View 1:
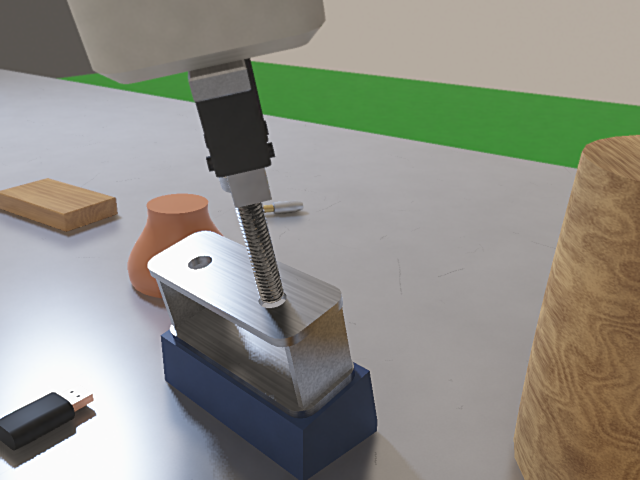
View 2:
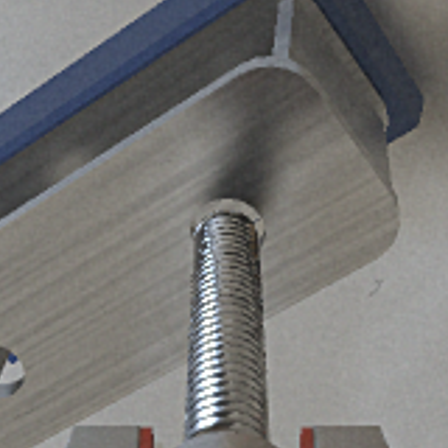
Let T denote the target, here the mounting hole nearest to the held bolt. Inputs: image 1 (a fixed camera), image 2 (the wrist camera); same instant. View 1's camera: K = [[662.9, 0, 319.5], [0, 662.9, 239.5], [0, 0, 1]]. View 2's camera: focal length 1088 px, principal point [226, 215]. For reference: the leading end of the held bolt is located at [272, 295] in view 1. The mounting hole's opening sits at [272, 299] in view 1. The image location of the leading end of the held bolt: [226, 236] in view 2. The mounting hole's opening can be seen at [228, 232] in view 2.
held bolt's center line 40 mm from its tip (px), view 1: [250, 212]
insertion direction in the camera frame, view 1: [0.15, 0.84, 0.52]
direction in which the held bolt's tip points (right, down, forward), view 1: [0.15, 0.79, 0.59]
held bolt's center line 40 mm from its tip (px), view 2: [226, 407]
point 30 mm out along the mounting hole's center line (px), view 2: [209, 347]
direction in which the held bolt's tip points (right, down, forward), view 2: [0.00, -0.49, 0.87]
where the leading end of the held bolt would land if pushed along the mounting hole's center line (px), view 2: [227, 231]
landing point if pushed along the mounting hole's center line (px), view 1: [272, 298]
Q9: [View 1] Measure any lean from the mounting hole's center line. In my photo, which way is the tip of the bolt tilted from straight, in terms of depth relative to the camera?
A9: Away from the camera
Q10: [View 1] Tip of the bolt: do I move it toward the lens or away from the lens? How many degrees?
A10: Toward the lens, 5°
